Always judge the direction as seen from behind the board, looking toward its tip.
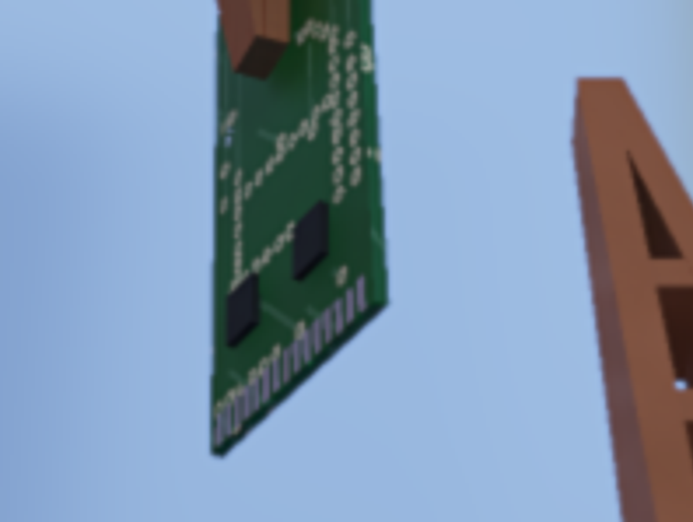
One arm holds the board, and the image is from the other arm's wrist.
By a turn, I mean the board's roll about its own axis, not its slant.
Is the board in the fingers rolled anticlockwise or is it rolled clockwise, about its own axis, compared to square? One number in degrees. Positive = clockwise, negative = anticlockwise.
-7

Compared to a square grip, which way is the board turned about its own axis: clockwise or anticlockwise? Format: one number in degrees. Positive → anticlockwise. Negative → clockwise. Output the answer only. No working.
+7
